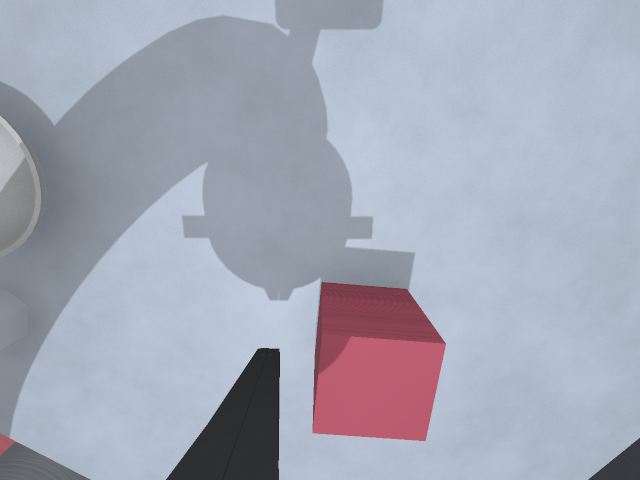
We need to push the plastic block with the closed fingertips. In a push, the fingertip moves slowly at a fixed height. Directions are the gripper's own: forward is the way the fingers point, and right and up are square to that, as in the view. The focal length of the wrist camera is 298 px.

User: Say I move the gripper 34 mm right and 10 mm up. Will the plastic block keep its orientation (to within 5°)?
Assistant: No
